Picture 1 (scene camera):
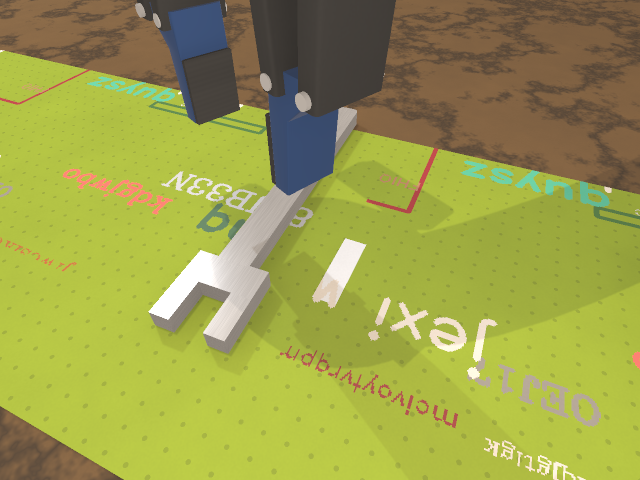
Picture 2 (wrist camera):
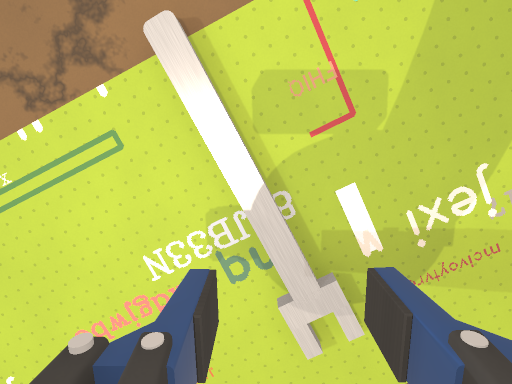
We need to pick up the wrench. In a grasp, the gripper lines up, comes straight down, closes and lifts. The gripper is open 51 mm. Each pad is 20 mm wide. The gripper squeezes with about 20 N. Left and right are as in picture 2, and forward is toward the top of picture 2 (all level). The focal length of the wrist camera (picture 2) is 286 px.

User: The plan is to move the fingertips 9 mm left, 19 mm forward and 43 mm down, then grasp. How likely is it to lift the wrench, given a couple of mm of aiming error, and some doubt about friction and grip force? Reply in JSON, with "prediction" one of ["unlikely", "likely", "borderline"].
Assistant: {"prediction": "borderline"}

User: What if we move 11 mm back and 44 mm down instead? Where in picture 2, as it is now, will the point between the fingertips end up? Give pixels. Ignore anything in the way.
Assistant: (281, 267)

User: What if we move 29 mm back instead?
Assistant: (289, 367)

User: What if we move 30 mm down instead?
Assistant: (284, 259)
